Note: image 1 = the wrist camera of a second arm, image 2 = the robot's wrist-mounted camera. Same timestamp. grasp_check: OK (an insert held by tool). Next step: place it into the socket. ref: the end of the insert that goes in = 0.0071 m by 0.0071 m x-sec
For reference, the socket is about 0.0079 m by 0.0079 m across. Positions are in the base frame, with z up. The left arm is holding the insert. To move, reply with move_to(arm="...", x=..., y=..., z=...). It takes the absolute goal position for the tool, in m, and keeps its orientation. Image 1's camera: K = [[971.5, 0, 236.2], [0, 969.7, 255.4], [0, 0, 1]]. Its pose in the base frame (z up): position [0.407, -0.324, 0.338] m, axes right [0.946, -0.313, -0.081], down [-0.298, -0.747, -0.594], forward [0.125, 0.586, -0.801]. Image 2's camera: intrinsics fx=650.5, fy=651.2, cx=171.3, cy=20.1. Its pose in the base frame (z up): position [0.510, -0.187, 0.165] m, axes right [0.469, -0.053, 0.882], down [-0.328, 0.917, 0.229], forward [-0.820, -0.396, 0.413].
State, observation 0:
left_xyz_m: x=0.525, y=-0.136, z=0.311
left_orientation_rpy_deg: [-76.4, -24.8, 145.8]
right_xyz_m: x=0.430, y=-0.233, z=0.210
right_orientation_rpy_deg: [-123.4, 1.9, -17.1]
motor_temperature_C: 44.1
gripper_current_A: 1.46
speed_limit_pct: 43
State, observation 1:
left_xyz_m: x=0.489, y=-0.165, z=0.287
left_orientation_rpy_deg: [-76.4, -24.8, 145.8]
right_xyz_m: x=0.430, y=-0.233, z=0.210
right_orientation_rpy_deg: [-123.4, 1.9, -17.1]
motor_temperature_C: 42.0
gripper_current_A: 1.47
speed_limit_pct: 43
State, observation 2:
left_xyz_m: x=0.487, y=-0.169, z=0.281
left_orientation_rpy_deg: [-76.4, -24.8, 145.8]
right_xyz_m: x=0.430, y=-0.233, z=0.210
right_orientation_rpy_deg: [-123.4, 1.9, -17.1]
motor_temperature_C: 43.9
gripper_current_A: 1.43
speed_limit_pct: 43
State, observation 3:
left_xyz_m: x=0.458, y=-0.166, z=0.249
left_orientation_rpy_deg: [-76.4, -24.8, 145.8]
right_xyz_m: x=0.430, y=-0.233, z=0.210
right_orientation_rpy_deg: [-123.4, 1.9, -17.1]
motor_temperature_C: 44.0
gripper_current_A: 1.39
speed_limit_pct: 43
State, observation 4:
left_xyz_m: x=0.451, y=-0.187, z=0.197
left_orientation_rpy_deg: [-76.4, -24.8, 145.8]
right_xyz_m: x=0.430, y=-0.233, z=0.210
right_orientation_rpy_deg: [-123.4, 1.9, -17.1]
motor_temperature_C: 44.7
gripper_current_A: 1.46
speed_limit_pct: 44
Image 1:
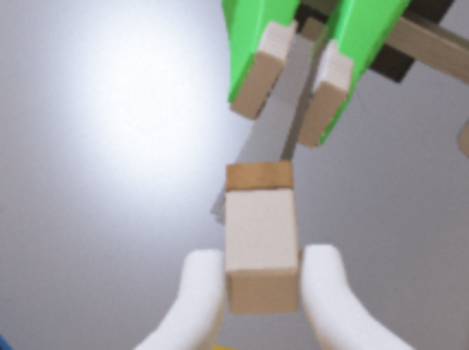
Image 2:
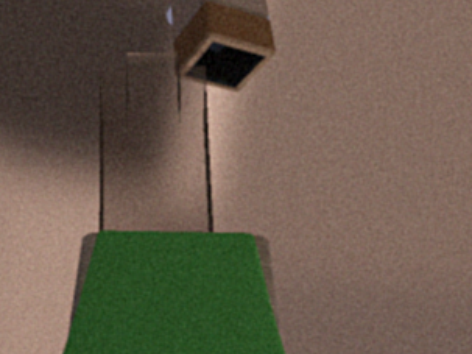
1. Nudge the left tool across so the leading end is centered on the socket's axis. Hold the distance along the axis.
move_to(arm="left", x=0.455, y=-0.188, z=0.206)
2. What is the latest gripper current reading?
1.46 A
